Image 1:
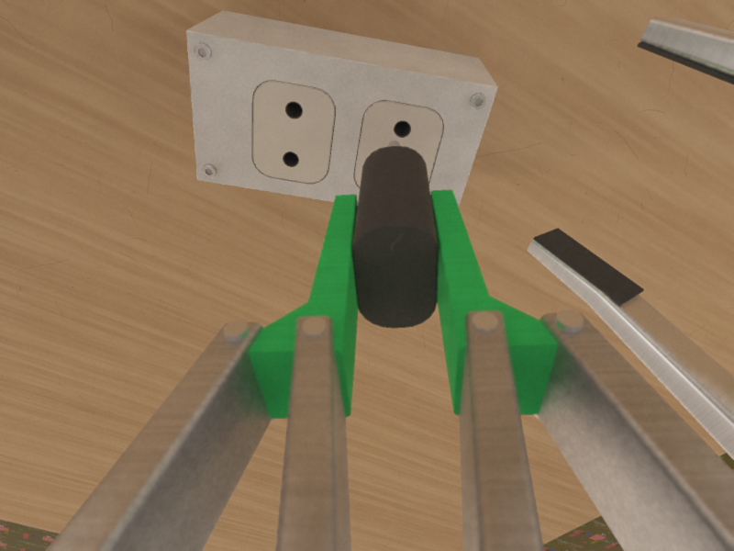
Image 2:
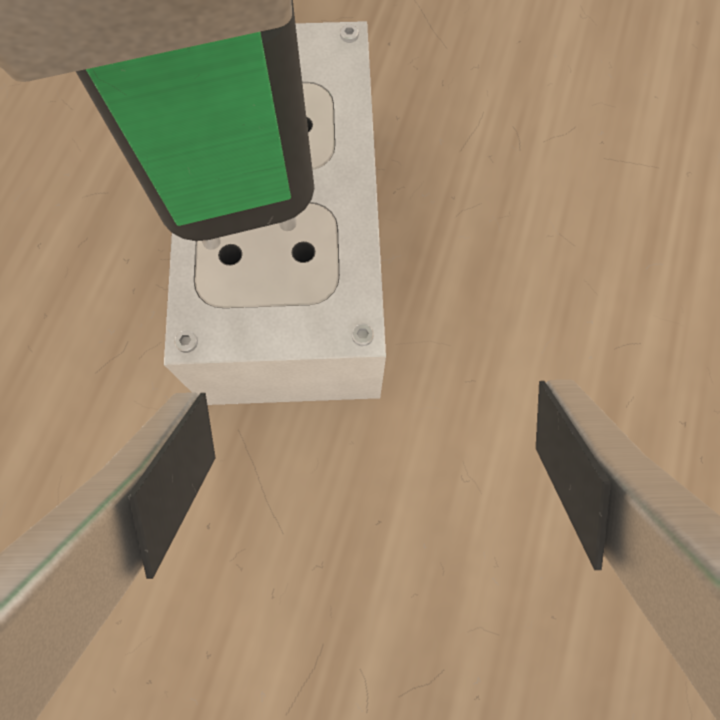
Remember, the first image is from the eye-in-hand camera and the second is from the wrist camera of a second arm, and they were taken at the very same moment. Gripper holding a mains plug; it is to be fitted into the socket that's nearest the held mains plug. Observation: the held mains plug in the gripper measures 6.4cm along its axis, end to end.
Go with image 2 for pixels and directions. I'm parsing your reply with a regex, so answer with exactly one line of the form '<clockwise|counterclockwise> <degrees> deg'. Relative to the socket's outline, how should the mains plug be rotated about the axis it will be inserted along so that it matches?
clockwise 13 deg

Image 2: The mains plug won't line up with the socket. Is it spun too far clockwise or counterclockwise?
It's spun 13° too far counterclockwise.

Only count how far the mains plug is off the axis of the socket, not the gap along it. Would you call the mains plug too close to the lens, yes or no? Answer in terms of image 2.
No

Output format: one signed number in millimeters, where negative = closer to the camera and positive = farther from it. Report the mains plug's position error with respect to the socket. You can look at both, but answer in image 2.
1

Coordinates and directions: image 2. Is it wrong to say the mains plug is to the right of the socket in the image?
Yes

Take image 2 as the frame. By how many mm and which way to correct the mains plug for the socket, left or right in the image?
2 mm right

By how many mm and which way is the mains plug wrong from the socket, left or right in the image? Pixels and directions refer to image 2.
2 mm left
